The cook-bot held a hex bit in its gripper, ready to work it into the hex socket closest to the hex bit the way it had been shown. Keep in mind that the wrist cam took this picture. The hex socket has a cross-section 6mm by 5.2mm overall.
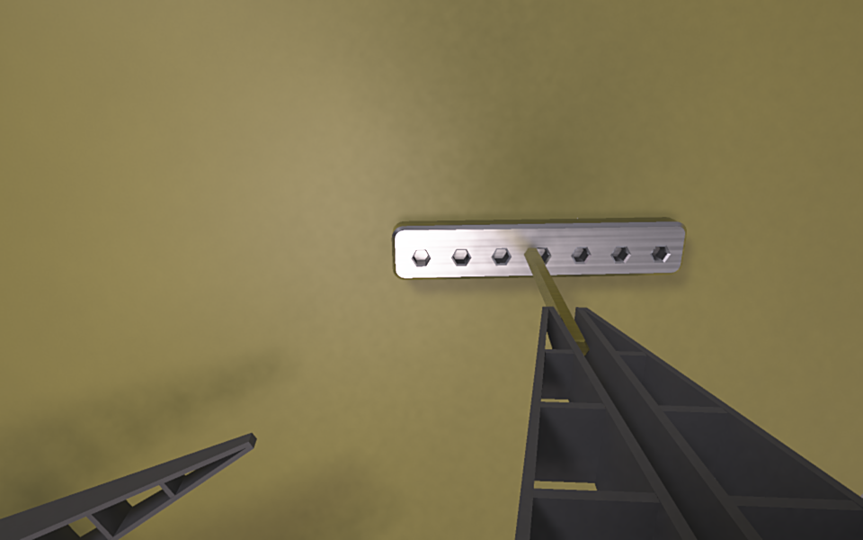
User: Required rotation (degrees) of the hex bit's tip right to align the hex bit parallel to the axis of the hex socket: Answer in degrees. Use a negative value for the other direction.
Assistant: -4
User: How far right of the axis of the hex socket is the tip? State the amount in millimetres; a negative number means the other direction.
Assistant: -3.6
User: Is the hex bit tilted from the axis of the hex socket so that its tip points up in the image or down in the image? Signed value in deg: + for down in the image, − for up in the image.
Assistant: -2
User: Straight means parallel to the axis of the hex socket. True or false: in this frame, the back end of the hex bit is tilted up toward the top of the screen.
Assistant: False
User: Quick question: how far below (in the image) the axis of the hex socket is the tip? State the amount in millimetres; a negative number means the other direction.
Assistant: -0.8
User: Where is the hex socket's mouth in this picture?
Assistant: [541, 256]
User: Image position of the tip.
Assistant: [531, 254]
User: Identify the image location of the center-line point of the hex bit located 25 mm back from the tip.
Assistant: [543, 279]
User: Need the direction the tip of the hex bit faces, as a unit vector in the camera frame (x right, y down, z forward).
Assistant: [0.04, -0.34, 0.94]
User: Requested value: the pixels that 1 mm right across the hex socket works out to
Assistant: 2.8
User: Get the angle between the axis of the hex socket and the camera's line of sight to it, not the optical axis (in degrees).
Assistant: 22
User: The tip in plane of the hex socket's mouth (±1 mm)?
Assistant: yes
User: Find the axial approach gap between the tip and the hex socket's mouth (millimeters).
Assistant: 0.3
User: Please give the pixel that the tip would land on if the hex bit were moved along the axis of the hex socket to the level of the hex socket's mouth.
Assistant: [531, 254]
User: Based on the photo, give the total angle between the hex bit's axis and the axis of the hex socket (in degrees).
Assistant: 4
